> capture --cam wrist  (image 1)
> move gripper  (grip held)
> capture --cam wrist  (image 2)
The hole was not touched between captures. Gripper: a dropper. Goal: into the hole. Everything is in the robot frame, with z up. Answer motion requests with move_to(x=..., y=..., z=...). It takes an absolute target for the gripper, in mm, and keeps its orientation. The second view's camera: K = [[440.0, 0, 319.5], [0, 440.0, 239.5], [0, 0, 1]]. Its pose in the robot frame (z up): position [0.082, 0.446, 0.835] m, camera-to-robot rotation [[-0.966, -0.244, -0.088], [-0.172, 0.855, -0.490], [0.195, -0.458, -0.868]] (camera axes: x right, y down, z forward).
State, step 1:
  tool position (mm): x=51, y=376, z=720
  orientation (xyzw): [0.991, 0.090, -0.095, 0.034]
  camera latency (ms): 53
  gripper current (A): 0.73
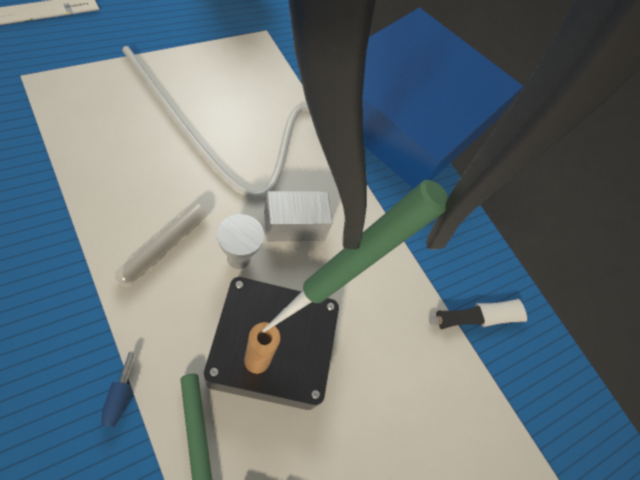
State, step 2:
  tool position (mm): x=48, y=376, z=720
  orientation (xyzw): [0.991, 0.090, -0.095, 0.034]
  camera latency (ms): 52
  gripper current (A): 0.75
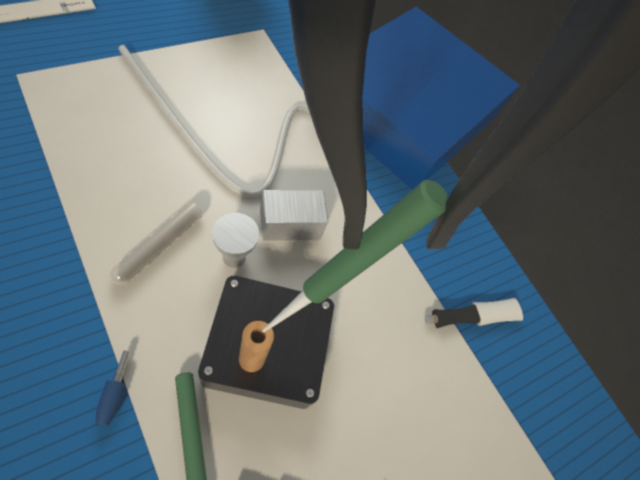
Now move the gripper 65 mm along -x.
move_to(x=-17, y=376, z=720)
